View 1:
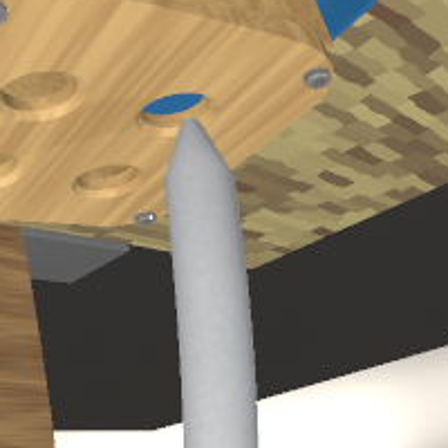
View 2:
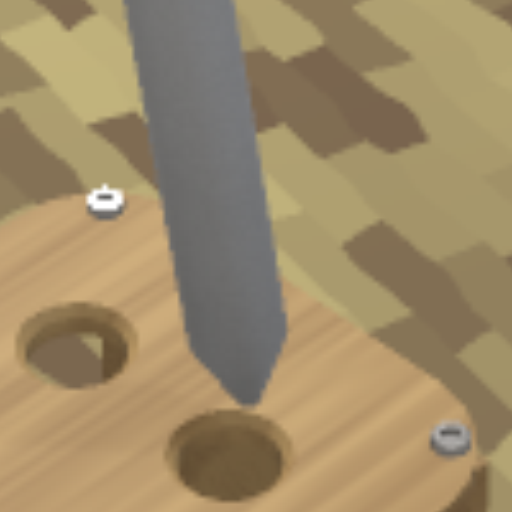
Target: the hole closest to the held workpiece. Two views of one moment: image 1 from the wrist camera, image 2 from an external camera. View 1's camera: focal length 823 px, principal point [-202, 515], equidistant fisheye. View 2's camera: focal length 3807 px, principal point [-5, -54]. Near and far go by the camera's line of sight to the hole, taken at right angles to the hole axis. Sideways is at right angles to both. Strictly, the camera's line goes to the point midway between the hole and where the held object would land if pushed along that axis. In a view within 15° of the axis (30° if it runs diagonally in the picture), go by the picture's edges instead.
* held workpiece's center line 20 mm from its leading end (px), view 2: [222, 246]
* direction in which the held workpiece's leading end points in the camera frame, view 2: [0.17, 0.78, 0.60]
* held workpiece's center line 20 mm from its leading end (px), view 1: [208, 260]
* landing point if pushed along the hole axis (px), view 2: [249, 425]
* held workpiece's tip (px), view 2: [248, 398]
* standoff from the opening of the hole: 3.6 mm
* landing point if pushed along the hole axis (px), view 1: [183, 99]
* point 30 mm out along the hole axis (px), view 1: [226, 314]
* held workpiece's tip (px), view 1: [190, 121]
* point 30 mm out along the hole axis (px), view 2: [226, 221]

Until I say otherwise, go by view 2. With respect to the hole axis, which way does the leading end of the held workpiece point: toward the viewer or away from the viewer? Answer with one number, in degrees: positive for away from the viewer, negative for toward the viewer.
+1

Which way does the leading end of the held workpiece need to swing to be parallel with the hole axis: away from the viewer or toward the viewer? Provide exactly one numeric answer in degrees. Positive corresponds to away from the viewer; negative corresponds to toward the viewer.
-1

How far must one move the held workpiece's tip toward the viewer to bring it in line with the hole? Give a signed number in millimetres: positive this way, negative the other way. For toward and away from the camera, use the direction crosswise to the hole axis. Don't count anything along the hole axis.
+4.1
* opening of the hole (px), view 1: [177, 115]
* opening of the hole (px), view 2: [229, 455]

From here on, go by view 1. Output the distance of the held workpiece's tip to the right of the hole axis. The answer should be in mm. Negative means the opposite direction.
+1.6
